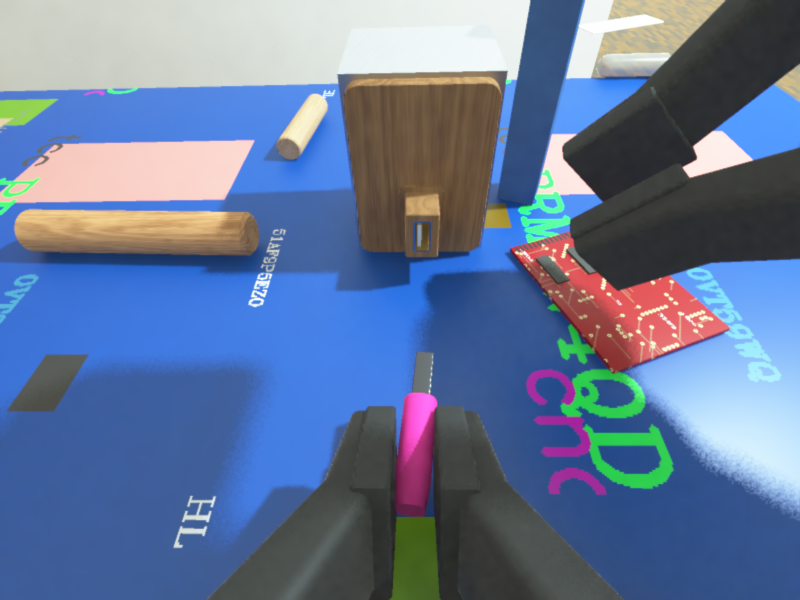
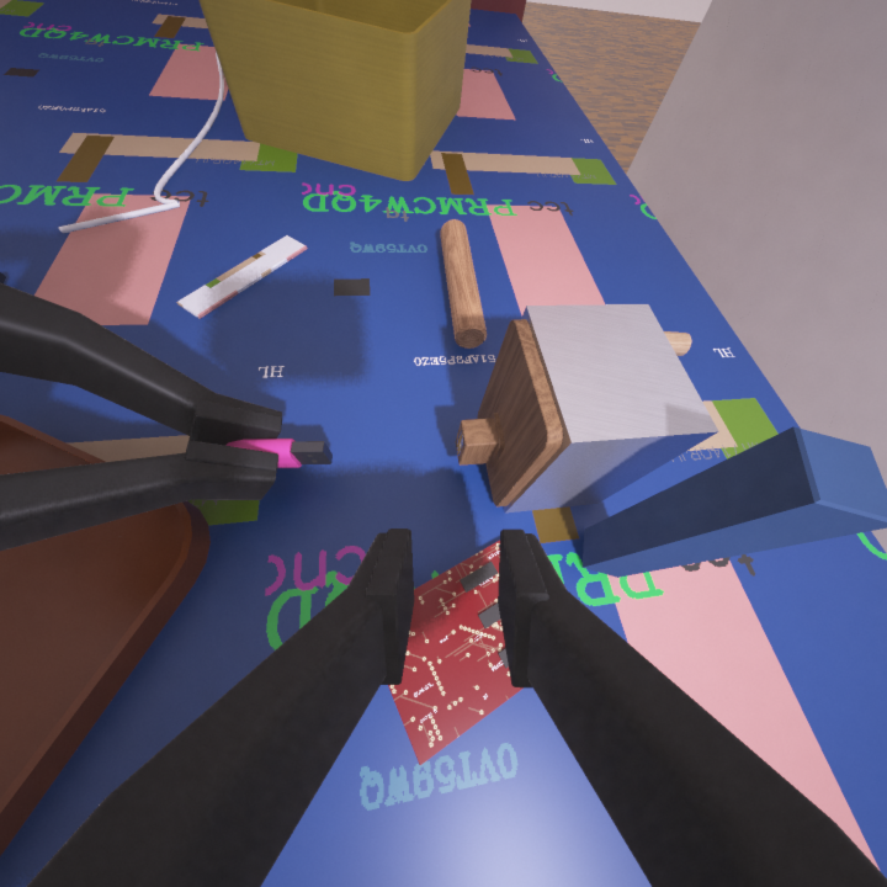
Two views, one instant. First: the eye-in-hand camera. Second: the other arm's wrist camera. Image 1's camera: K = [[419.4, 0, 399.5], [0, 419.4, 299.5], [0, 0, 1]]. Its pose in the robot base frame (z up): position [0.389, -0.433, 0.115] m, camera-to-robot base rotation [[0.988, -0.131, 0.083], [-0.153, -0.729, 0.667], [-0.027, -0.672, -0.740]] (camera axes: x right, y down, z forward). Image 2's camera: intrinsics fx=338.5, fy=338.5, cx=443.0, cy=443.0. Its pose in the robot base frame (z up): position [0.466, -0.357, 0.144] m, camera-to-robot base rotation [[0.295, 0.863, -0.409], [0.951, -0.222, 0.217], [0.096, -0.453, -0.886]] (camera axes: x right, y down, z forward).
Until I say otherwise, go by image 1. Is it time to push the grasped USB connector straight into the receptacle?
Not yet. Tilt the grasped USB connector's back end 6 degrees right and 4 degrees to the near side, pivoting on its leading end. Then guide it straight in.
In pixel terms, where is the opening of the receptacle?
[421, 237]
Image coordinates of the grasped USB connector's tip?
[424, 363]
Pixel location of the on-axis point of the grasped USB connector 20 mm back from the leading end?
[417, 437]
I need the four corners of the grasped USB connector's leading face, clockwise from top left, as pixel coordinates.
[416, 350], [434, 352], [432, 374], [416, 372]
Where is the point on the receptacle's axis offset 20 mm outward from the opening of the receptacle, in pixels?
[422, 277]
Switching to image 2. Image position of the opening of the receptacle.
[460, 443]
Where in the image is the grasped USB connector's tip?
[328, 453]
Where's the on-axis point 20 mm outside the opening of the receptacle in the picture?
[411, 447]
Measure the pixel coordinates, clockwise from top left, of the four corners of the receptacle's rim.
[461, 431], [463, 442], [458, 455], [457, 445]
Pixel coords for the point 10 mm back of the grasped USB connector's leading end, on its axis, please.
[302, 453]
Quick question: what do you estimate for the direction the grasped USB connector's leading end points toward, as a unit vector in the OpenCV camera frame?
[1.00, -0.01, 0.03]
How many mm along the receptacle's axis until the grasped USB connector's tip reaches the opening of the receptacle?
52.2 mm
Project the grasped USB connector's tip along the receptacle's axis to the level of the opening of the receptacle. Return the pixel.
[460, 443]
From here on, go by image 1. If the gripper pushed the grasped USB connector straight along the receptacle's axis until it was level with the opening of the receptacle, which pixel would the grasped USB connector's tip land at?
[421, 237]
